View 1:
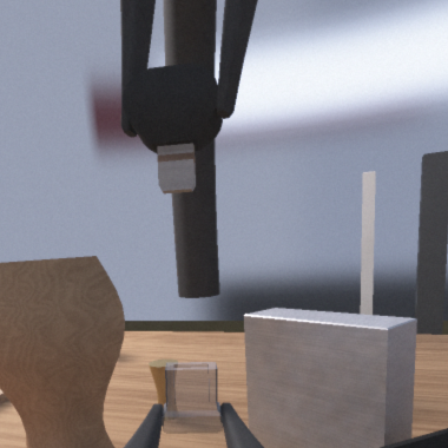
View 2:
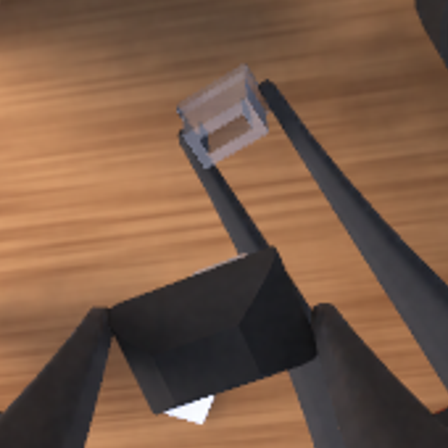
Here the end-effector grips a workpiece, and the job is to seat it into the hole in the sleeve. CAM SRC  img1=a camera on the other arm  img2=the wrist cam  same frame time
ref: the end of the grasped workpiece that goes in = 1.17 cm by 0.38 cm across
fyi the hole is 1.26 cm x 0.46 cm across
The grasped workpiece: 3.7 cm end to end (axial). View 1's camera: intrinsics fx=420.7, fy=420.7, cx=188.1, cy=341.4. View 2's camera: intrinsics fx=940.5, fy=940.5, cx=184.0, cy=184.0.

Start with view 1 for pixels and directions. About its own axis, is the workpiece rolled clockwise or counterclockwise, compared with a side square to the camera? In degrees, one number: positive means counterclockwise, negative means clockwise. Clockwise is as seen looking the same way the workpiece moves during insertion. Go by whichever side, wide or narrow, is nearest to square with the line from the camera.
-9
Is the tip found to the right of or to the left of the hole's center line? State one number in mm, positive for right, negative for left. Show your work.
Tip at (177, 191), hole at (191, 365)
Gap along the axis ≈ 59.9 mm
Pushed straight in, it lands at (181, 367)
Its miss has a component of 9.6 px left
Scale that way ≈ 2.78 px/mm
Offset = 9.6 / 2.78 = 3.5 mm
Answer: -3.5
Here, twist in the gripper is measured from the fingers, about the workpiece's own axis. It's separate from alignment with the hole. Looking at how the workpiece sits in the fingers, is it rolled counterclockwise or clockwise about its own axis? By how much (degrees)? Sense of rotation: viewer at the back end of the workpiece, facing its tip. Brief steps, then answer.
Across its tip, its midline runs from (162, 192) to (192, 190)
Square in the fingers, that would run from (165, 193) to (190, 188)
So it's rolled about 23° counterclockwise
Answer: Counterclockwise, 23°
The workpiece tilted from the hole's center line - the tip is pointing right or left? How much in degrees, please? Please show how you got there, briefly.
Tip at (177, 191)
30 mm back along its center line: (174, 97)
If it were straight, that would be at (175, 90)
The difference has a component of 1.0 px left
At about 3.14 px/mm, that's 1.0 / 3.14 = 0.3 mm
Its back end leans asin(0.3 / 30) = 1° that way, so its tip points right
Answer: Right, 1°
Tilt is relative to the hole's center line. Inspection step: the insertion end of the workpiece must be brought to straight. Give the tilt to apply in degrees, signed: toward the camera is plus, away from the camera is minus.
-9°
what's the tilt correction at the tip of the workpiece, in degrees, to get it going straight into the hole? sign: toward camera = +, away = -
-9°
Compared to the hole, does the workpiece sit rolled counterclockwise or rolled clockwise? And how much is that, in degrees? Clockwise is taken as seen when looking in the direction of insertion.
Clockwise, 8°
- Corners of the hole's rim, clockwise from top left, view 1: (174, 364), (208, 363), (208, 367), (173, 367)
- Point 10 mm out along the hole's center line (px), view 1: (190, 338)
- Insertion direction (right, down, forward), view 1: [0.02, 0.98, 0.21]
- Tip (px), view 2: (223, 269)
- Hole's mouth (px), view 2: (225, 134)
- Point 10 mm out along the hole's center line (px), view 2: (226, 150)
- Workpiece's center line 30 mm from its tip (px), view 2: (210, 342)
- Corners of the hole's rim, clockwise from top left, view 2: (199, 139), (242, 114), (252, 129), (208, 154)
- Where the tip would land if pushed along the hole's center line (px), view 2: (218, 148)
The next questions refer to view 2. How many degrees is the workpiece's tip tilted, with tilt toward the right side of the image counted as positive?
5°
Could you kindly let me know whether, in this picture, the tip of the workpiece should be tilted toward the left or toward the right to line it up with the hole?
The tip should be tilted toward the left.
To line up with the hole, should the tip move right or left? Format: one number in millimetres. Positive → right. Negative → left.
1.9
